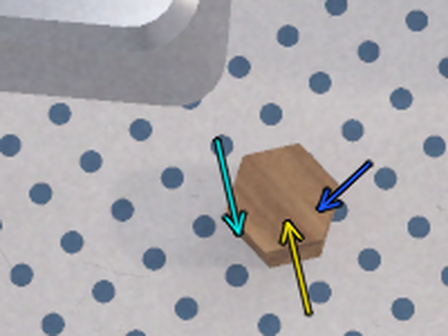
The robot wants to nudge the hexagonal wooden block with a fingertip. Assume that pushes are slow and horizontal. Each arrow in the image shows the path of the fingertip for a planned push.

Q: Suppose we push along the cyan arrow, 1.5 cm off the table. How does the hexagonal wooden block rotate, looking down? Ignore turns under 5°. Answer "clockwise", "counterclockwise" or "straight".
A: counterclockwise
